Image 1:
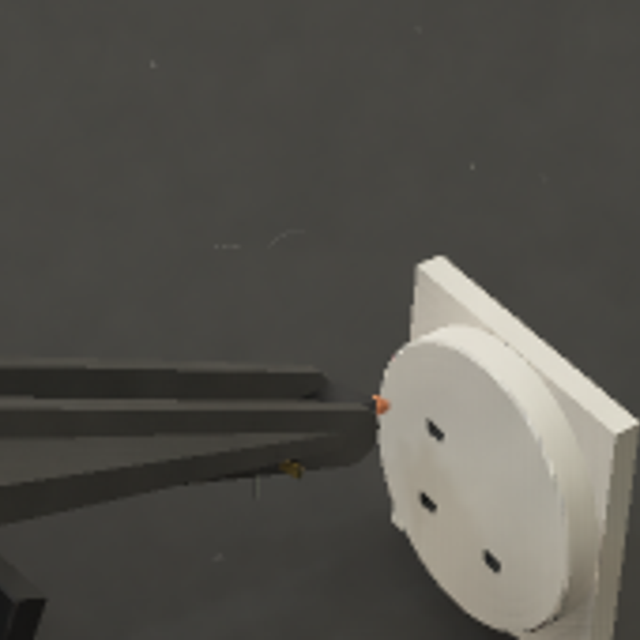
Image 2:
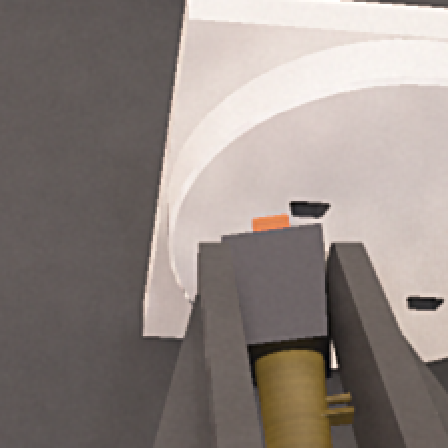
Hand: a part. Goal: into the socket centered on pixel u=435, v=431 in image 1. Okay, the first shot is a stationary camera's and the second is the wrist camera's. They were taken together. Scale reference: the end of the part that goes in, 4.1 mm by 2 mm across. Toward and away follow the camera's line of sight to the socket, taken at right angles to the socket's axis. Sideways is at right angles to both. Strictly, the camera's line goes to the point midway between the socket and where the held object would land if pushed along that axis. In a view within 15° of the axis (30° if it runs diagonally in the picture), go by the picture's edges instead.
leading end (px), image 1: (383, 404)
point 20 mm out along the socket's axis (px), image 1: (344, 474)
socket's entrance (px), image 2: (308, 209)
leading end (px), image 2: (270, 222)
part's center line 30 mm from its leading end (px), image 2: (296, 430)
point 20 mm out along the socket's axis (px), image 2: (324, 344)
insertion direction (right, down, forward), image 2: [0.01, -0.70, 0.71]
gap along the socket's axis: 7.5 mm
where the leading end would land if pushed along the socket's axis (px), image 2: (266, 175)
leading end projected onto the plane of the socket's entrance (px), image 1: (416, 388)

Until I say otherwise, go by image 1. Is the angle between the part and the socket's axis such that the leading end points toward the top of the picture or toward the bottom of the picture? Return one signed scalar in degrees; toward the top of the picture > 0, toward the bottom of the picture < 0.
-5

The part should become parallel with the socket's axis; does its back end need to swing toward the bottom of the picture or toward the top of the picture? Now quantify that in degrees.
down, 5°

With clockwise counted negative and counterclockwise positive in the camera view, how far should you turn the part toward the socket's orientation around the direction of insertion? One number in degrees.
-15°

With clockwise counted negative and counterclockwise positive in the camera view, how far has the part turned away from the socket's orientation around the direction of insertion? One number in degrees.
+15°

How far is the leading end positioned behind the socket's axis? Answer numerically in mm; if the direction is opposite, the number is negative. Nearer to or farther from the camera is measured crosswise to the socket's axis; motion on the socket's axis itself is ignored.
0.0
